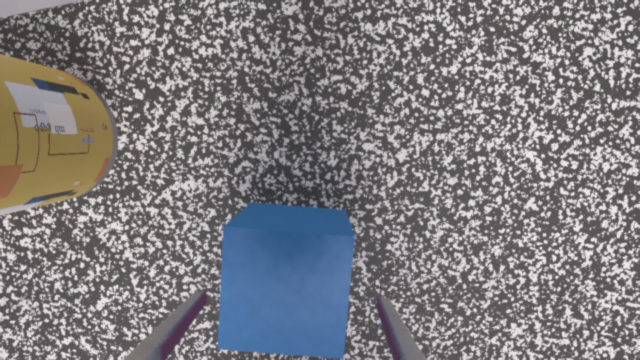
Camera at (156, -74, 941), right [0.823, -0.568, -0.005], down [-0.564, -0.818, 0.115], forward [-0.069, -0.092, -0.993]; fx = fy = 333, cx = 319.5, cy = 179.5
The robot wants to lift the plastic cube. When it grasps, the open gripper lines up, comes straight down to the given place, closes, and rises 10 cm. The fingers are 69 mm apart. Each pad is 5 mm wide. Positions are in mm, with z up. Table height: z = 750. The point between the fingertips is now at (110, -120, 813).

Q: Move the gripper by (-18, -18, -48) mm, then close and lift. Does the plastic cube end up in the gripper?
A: Yes

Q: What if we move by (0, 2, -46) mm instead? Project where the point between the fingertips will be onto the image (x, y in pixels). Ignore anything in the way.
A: (298, 256)

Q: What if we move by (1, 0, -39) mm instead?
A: (300, 262)

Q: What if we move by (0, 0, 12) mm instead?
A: (288, 314)
